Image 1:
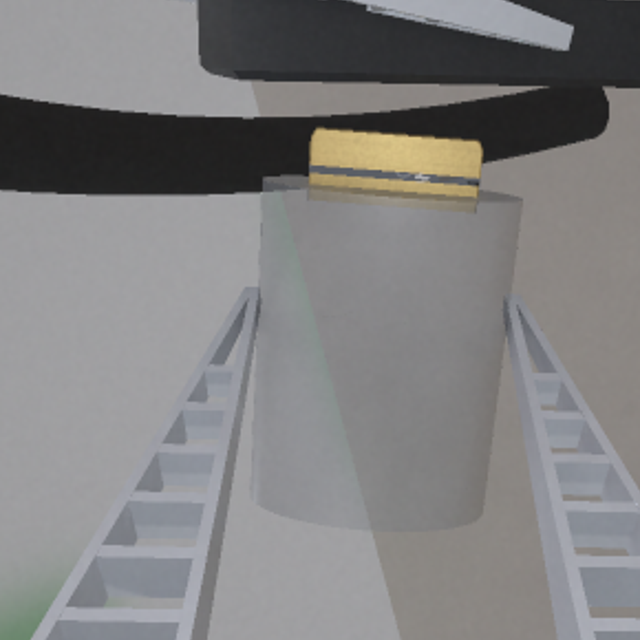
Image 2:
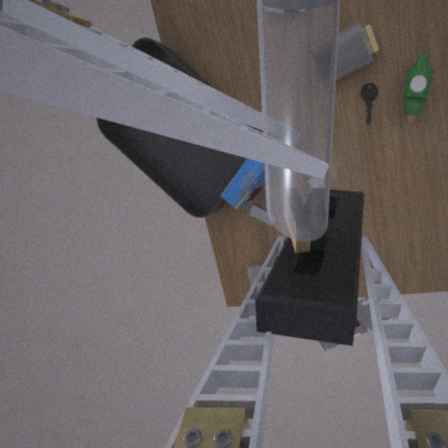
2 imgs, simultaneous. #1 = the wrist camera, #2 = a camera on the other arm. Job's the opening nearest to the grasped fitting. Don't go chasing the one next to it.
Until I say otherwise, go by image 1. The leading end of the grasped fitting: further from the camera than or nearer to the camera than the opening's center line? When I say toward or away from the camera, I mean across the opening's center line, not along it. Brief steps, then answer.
Image 1: tip at x=397, y=134, opening at x=402, y=81
Image 2: tip at x=295, y=232, opening at x=313, y=250
Let g be the gap along the axis, d the offset away from image 1's camera, and s the offset to the right in image 1
s ≈ -0.4 mm
In image 1 it looks 9.6 mm out along the axis: 1.0 g - 0.03 d = 9.6
In image 2 it looks -7.3 mm across the axis (right is positive): 0.97 d - 0.25 s = -7.3
Solving: g = 9.4 mm, d = -7.6 mm
Answer: nearer
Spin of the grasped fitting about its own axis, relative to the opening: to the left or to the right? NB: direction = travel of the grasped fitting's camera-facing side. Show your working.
Across its tip, its midline runs from x=316, y=127 to x=478, y=140
Matched to the opening, that would run from x=319, y=130 to x=470, y=138
So it's rolled about 21° to the left
Answer: left
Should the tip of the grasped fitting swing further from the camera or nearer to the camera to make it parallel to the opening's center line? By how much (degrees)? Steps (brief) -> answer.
Tip at x=397, y=134
50 mm back along its center line: x=376, y=383
If it were straight, that would be at x=387, y=382
The difference has a component of 2.2 px nearer to the camera
At about 1.89 px/mm, that's 2.2 / 1.89 = 1.2 mm
Its tail end leans asin(1.2 / 50) = 1° that way, so its tip points further from the camera
Answer: nearer, 1°
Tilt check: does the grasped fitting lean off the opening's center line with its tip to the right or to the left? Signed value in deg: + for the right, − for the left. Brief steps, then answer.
Tip at x=397, y=134
50 mm back along its center line: x=376, y=383
If it were straight, that would be at x=387, y=382
The difference has a component of 11.0 px to the left
At about 4.89 px/mm, that's 11.0 / 4.89 = 2.2 mm
Its tail end leans asin(2.2 / 50) = 3° that way, so its tip points to the right
Answer: 3
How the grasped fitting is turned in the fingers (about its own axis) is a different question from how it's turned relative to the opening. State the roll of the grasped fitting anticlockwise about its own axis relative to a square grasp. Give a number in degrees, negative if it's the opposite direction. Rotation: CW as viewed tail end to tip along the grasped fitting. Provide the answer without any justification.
1
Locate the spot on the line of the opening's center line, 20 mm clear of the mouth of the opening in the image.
x=397, y=184
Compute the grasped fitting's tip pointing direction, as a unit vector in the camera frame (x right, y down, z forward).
[0.08, -0.96, -0.28]
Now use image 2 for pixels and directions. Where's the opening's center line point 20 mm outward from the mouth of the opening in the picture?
x=315, y=207
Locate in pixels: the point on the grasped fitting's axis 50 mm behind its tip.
x=296, y=100
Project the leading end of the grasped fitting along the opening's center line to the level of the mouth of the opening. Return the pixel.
x=295, y=252
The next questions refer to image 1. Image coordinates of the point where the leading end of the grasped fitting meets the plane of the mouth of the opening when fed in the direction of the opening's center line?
x=399, y=82
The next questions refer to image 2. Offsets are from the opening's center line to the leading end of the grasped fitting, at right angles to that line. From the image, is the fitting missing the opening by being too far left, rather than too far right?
Yes
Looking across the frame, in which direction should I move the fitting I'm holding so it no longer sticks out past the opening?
To the right.
